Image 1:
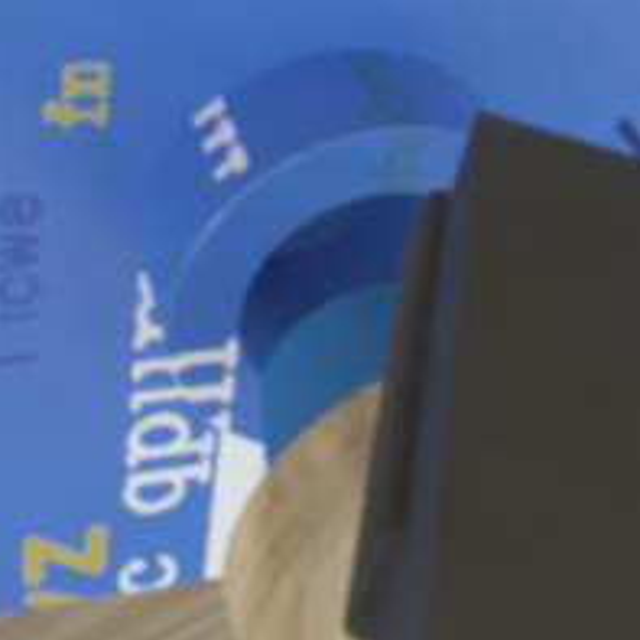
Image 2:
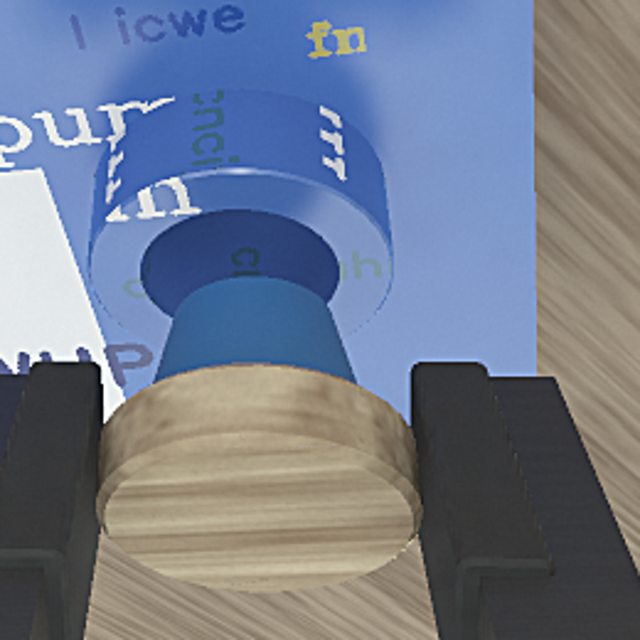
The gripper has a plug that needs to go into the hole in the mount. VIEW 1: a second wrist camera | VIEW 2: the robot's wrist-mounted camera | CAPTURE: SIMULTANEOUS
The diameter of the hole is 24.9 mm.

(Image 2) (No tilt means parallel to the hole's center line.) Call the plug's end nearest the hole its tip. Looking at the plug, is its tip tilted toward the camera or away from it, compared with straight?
toward
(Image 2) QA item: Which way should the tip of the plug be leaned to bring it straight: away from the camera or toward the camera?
The tip should be leaned 3° away from the camera.
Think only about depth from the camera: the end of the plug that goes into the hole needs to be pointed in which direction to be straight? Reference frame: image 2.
Away from the camera
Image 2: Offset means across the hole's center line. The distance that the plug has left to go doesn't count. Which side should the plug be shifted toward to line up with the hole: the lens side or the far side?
the far side
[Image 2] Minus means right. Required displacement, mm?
1.6 mm
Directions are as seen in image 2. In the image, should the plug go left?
Yes
